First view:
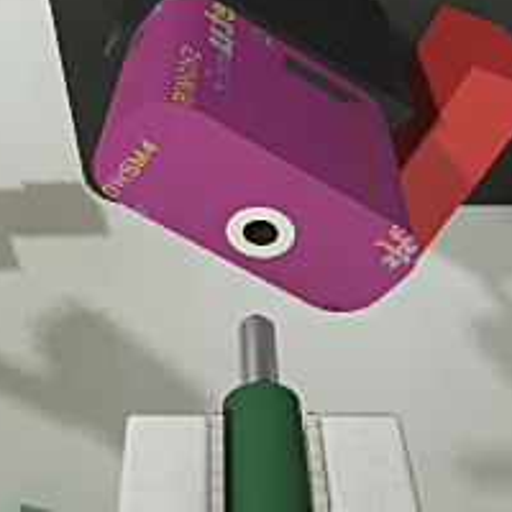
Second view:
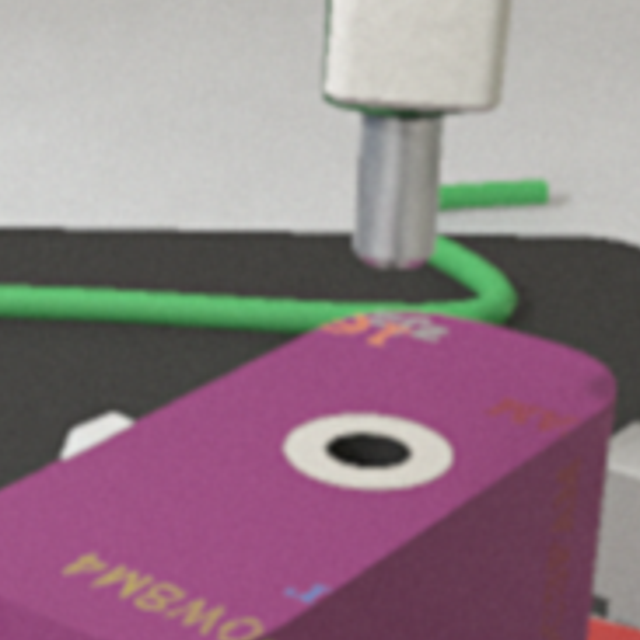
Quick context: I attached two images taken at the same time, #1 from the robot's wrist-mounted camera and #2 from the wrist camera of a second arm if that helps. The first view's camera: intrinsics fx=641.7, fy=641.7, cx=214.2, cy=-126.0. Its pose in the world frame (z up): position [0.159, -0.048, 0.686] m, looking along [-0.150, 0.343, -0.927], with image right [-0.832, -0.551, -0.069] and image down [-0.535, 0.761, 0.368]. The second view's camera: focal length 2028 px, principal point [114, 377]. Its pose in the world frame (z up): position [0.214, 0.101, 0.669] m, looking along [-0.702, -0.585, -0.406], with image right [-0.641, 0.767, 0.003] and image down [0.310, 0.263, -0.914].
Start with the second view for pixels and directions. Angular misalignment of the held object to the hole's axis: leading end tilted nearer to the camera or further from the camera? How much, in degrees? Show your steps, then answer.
If it were straight, the held object would be seen about 70° from end-on
It's seen about 74° from end-on
Its rear end leans 74 - 70 = 4° further from the camera, so its leading end points nearer to the camera
Answer: Nearer, 4°
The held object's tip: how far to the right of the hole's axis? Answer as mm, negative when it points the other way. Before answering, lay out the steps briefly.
Leading end at [393, 260], hole at [368, 450]
Gap along the axis ≈ 14.7 mm
Pushed straight in, it lands at [381, 455]
Its miss has a component of 13.3 px to the right
Scale that way ≈ 14.34 px/mm
Offset = 13.3 / 14.34 = 0.9 mm
Answer: 0.9
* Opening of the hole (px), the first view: [260, 232]
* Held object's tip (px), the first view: [256, 323]
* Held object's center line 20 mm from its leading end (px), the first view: [266, 490]
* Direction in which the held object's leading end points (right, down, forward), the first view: [0.00, -0.37, 0.93]
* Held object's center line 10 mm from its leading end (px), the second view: [402, 114]
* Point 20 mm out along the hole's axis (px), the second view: [384, 181]
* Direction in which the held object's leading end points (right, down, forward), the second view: [-0.01, 0.94, 0.34]
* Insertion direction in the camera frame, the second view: [0.00, 0.91, 0.41]
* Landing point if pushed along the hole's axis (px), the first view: [257, 236]
